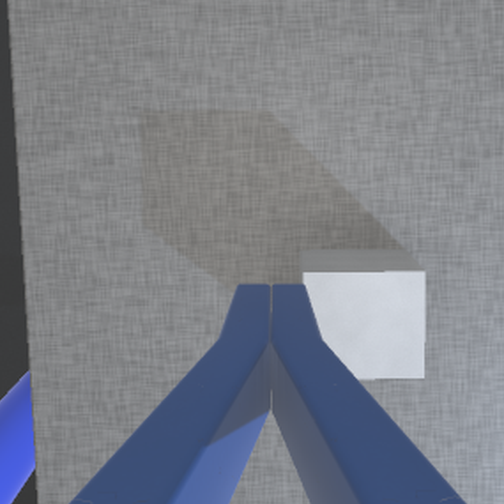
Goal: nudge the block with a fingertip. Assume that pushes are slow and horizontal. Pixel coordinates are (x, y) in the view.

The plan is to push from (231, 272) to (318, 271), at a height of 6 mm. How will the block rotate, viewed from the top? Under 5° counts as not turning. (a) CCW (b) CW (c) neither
b
